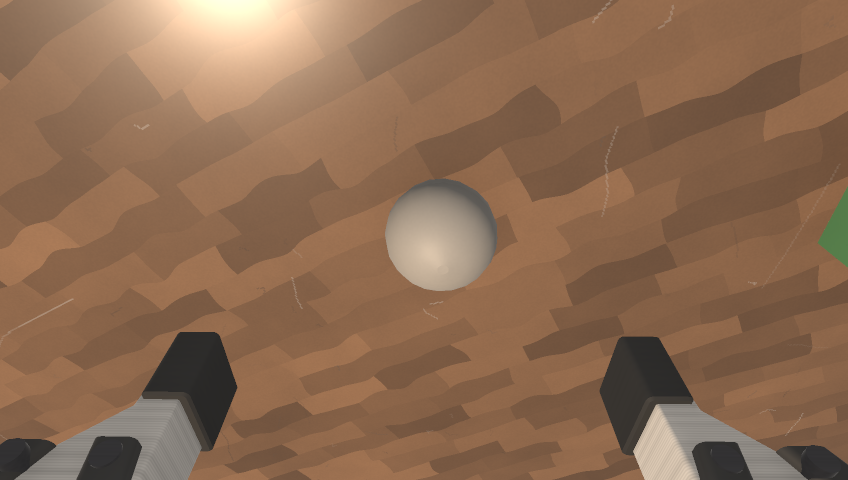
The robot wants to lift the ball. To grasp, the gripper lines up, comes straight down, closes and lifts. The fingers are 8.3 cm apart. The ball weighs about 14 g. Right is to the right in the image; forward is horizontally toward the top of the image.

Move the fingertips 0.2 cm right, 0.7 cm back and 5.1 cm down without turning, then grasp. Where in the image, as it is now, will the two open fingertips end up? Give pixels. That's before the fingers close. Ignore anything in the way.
(297, 251) and (555, 254)

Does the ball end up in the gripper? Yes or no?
Yes

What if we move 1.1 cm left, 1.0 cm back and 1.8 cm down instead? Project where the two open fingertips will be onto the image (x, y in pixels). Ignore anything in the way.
(223, 331) and (536, 334)
